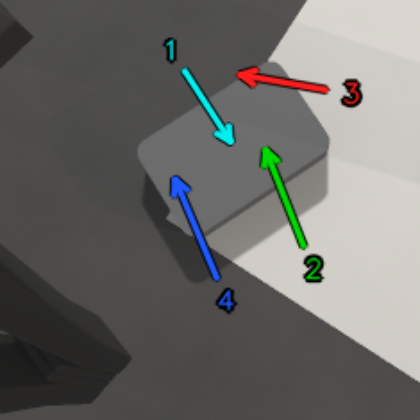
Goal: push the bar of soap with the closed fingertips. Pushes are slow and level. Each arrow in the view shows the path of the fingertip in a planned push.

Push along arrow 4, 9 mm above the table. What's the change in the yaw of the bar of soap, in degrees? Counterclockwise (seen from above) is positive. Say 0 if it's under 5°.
-42

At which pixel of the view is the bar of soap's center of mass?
[235, 150]

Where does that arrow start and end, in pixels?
From [216, 278] to [175, 179]
